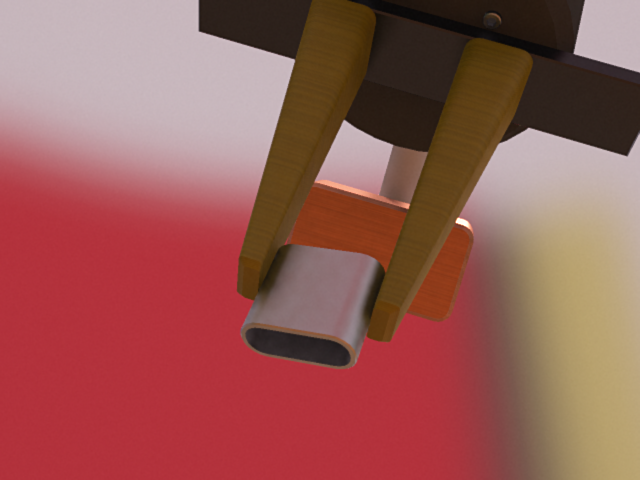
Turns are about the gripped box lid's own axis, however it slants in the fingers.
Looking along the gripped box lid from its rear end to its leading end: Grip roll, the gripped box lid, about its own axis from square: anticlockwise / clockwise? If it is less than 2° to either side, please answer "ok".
clockwise
